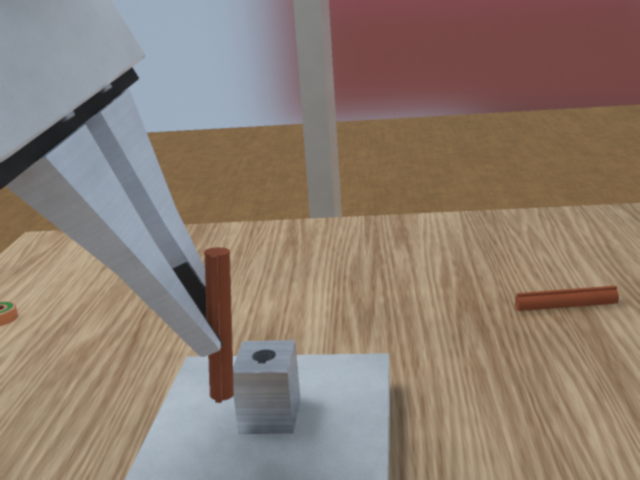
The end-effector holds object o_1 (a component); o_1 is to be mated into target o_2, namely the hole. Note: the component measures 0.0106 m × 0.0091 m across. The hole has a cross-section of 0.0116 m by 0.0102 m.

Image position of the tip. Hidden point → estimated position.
(221, 394)

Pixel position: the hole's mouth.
(264, 355)

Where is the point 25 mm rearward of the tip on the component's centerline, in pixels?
(219, 334)

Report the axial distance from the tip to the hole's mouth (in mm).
1

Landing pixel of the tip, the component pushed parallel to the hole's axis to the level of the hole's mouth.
(222, 397)

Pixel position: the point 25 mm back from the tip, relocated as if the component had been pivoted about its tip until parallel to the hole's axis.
(214, 335)

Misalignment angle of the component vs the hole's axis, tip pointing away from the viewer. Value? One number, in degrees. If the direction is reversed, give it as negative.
-2

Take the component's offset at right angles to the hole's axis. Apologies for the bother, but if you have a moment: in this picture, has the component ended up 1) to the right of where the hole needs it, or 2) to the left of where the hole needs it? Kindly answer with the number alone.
2

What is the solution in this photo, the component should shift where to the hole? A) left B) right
B

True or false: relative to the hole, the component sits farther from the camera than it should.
False

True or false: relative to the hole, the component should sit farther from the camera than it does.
True
